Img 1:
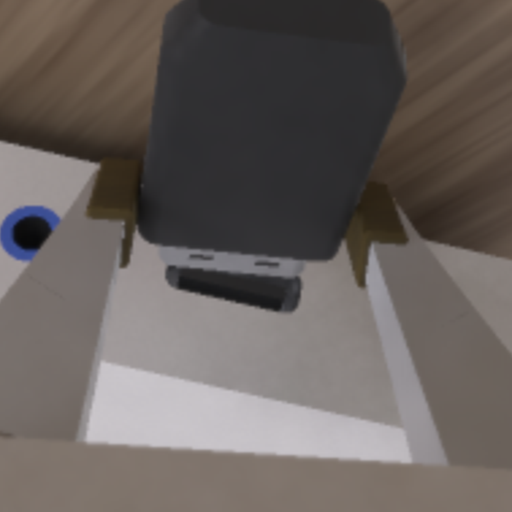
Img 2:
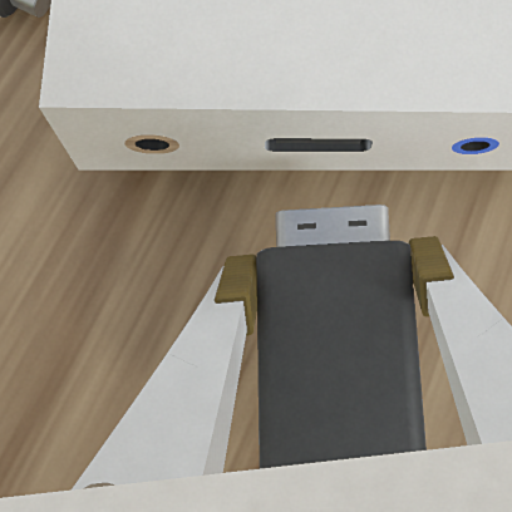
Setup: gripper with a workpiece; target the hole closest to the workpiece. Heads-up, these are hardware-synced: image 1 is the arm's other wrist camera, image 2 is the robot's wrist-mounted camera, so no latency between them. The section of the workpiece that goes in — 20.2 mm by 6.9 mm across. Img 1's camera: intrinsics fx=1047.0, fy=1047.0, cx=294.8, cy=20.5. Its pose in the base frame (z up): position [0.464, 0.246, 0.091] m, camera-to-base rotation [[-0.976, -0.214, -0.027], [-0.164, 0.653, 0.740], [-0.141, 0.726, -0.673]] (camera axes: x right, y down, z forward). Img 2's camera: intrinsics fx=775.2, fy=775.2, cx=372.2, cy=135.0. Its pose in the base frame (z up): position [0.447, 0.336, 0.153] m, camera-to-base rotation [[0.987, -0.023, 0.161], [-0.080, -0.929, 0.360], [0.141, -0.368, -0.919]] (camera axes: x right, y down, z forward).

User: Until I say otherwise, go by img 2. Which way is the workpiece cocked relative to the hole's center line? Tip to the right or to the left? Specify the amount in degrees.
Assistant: 1° left
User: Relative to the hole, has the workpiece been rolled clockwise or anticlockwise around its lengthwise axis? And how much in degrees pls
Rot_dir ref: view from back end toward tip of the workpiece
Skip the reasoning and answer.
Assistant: 7° anticlockwise
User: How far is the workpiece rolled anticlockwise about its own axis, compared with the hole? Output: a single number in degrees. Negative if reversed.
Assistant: 7
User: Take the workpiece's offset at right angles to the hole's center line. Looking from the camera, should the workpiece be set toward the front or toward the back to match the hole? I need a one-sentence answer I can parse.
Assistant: It should be set toward the back.
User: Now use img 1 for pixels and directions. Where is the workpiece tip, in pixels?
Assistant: x=232, y=250
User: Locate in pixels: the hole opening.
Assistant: x=234, y=279
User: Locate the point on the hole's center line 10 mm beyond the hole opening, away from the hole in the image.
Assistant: x=244, y=246
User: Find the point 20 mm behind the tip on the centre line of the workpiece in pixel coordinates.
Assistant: x=254, y=166
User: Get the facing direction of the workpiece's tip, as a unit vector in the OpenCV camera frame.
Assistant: [-0.18, 0.68, 0.71]
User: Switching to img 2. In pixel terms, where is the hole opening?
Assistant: x=318, y=145
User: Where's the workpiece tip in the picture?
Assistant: x=332, y=211
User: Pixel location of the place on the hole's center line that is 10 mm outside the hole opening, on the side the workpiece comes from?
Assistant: x=320, y=195
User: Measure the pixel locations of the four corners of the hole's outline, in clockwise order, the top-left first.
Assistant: x=264, y=138, x=374, y=138, x=369, y=152, x=264, y=151
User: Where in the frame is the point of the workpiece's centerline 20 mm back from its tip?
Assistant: x=337, y=325
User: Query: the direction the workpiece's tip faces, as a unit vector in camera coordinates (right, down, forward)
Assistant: [-0.06, -0.94, 0.33]
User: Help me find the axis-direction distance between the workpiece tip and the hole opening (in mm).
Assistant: 14.1
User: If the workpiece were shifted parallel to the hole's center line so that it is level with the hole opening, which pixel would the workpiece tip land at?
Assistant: x=329, y=139
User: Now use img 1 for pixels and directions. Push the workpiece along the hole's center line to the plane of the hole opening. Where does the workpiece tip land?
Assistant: x=218, y=296
